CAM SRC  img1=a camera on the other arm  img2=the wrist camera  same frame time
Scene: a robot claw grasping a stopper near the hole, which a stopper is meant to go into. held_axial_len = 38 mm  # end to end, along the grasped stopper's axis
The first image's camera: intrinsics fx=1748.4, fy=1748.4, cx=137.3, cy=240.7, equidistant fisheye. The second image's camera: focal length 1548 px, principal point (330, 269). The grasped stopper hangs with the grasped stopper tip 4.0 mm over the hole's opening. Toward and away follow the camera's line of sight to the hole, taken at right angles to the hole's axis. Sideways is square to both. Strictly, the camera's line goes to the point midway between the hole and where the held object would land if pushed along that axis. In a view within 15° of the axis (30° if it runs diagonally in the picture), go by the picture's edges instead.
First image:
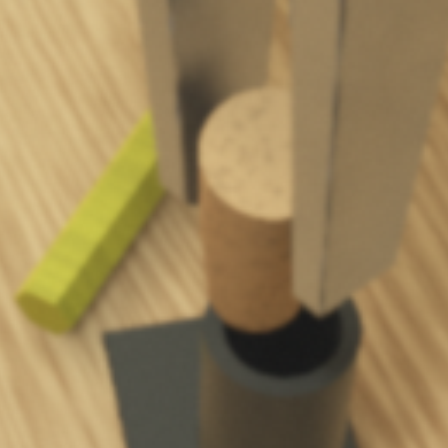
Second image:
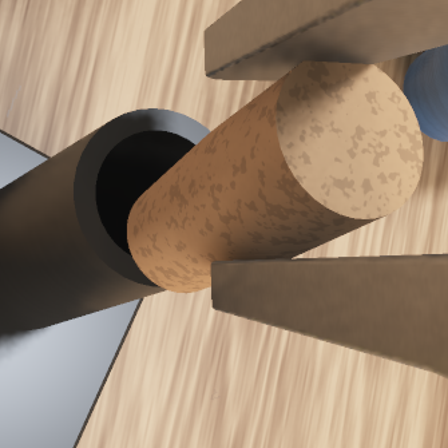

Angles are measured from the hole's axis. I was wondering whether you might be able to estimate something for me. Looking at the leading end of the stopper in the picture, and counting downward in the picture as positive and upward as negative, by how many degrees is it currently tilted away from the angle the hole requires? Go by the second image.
+5.0°
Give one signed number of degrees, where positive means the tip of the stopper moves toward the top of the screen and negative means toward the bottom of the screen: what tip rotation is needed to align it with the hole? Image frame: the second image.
5.0
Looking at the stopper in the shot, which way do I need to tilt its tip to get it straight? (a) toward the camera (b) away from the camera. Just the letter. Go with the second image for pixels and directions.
b
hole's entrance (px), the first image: (282, 326)
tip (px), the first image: (255, 285)
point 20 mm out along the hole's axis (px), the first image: (291, 242)
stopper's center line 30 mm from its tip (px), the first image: (269, 182)
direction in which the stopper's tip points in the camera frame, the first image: [0.00, 0.43, 0.90]
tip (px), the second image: (178, 238)
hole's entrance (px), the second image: (160, 197)
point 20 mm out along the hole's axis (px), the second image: (227, 167)
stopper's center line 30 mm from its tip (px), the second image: (310, 159)
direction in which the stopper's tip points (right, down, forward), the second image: [-0.53, 0.25, 0.81]
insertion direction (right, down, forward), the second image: [-0.46, 0.12, 0.88]
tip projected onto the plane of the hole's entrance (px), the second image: (166, 242)
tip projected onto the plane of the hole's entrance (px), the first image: (254, 301)
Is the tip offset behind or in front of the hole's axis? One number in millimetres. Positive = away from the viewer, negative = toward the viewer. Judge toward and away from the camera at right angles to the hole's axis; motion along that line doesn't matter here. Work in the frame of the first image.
+3.6
